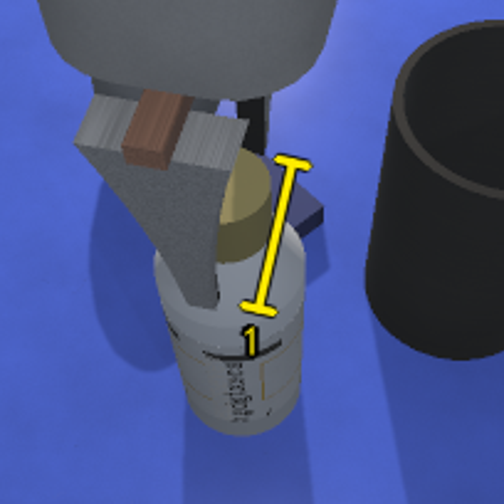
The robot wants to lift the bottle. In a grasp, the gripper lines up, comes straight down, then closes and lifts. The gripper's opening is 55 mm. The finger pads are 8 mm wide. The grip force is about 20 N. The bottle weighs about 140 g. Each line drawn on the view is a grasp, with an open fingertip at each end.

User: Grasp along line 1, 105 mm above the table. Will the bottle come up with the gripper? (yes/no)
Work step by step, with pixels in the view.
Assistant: Open fingertips: [258, 308] and [292, 162]
Way in: clear.
The fingers overlap it by 19 mm from their tips.
They meet a corner or a slope.
That's too steep for friction to hold.
Answer: no
